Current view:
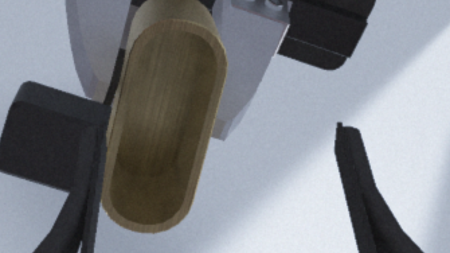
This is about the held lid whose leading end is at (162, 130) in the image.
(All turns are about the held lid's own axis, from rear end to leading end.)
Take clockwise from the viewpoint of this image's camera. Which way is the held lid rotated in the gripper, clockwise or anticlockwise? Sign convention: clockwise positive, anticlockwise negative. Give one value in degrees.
-6

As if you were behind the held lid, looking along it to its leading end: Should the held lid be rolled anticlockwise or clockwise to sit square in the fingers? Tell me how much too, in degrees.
6° anticlockwise

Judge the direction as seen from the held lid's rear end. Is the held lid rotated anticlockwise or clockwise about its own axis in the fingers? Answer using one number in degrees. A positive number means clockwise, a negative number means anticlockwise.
+6
